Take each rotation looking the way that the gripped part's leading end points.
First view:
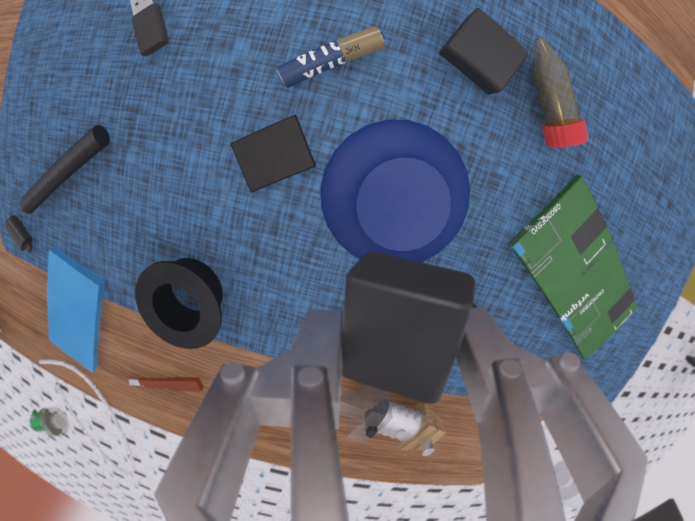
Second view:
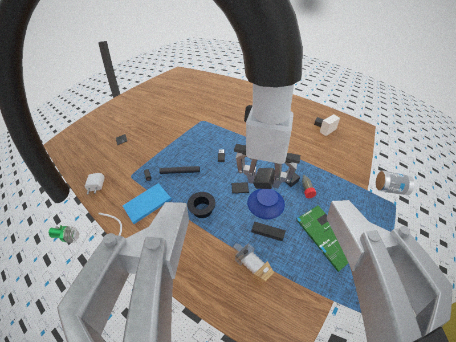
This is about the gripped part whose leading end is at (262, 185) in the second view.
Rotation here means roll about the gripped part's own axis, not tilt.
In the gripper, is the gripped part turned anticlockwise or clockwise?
clockwise
